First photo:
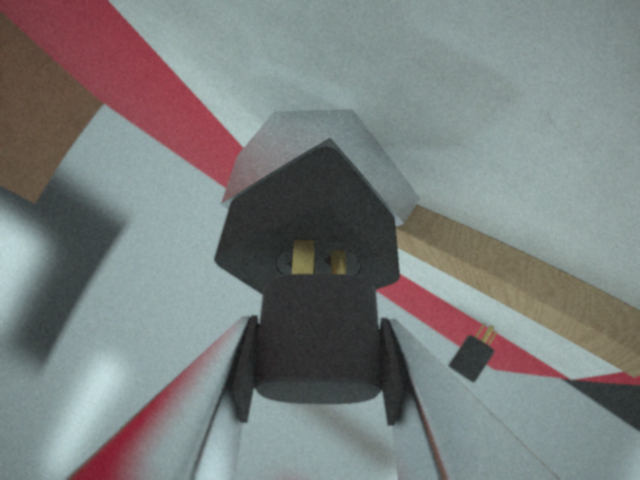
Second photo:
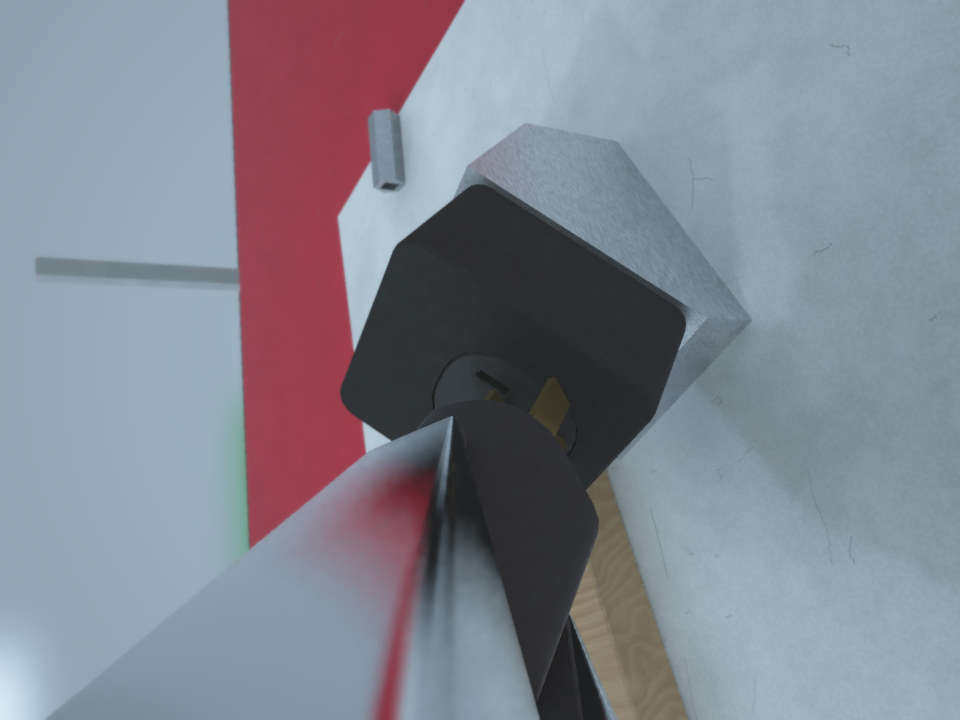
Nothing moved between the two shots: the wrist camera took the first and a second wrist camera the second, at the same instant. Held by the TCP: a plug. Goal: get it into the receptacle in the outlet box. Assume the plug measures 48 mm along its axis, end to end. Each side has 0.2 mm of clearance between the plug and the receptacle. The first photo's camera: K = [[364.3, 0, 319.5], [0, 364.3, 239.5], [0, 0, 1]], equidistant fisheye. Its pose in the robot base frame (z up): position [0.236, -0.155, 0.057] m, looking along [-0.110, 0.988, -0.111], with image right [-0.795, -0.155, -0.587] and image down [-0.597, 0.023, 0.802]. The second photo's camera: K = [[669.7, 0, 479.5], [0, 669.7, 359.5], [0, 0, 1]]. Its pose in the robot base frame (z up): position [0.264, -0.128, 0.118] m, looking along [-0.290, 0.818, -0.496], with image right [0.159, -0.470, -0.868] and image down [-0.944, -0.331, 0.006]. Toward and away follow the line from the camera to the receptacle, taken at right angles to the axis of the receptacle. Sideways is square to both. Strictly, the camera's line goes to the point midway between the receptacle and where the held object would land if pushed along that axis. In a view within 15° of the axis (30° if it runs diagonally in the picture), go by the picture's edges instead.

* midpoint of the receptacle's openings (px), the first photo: (318, 266)
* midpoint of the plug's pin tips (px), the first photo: (320, 252)
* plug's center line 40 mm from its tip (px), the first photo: (318, 368)
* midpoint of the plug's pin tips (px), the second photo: (542, 417)
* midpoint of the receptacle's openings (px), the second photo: (501, 418)
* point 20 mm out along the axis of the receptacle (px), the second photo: (456, 487)
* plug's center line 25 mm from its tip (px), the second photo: (489, 516)
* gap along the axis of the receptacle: 0.5 mm
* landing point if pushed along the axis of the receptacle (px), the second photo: (542, 416)
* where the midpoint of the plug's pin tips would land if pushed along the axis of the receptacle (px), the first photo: (320, 251)
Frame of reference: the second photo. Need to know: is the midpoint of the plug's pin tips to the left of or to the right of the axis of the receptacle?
right
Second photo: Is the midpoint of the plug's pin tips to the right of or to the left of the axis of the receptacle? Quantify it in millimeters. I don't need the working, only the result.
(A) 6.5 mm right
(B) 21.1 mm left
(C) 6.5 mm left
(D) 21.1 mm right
A
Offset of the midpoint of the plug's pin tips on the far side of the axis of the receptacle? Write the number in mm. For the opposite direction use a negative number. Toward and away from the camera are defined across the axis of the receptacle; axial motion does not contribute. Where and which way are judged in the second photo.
-6.2
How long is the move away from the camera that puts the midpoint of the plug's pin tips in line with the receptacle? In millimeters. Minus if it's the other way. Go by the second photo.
+6.2
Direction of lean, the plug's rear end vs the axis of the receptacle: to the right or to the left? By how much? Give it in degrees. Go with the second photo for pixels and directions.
right, 1 degree
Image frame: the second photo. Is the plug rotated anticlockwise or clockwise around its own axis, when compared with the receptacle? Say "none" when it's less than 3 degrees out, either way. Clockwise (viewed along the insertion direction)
clockwise
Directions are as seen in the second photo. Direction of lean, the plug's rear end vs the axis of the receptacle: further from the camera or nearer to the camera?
further
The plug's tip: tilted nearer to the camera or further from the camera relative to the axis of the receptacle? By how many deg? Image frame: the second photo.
nearer, 2 degrees
